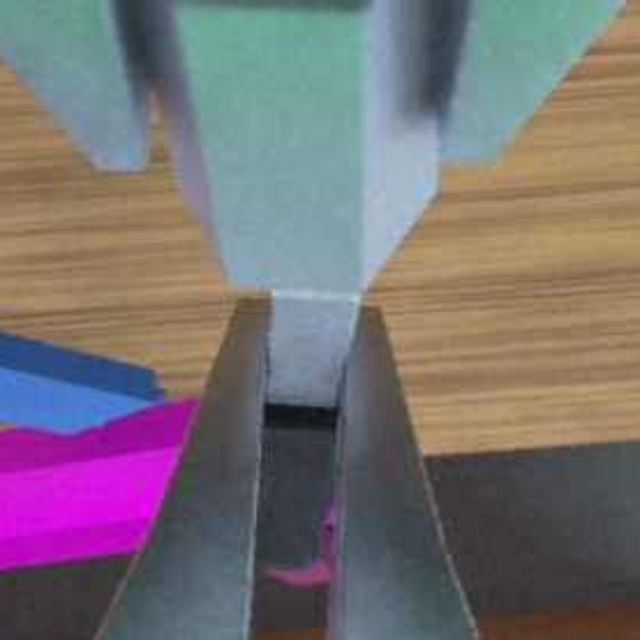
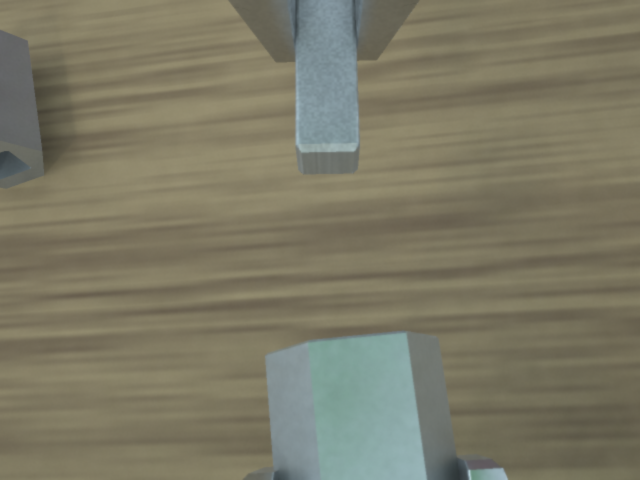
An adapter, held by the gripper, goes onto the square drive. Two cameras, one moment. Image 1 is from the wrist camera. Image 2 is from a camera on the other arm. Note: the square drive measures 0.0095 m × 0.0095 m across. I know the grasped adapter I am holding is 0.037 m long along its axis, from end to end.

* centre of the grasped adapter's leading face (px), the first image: [304, 188]
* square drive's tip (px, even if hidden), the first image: [319, 253]
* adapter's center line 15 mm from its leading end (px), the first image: [297, 84]
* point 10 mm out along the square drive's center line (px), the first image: [325, 210]
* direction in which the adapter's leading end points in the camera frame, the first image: [0.06, 0.26, 0.96]
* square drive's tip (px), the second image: [327, 163]
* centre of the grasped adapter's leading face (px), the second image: [351, 344]
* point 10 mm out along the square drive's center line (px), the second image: [328, 225]
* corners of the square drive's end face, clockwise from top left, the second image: [300, 152], [355, 151], [353, 173], [303, 174]
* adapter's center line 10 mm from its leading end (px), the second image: [361, 427]
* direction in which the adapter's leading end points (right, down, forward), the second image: [-0.10, -0.96, 0.27]
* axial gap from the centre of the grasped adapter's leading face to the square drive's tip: 28.6 mm
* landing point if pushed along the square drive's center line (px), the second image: [346, 140]
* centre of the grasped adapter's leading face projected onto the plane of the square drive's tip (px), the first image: [290, 317]
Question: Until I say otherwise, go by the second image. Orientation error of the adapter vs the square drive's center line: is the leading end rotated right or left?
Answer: left
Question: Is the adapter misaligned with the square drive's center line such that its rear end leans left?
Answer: no
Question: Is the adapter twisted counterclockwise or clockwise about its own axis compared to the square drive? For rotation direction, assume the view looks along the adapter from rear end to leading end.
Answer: counterclockwise
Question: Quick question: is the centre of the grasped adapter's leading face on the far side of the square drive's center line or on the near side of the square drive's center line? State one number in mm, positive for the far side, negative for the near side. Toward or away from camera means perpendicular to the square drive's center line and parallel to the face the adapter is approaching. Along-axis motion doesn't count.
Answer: -7.3
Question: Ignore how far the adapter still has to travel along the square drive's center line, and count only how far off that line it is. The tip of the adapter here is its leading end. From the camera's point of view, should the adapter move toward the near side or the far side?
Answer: Toward the far side.
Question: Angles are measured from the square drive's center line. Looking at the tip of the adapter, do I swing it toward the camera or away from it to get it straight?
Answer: Away
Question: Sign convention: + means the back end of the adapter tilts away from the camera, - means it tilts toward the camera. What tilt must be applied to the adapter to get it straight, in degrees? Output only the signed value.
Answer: -2.6
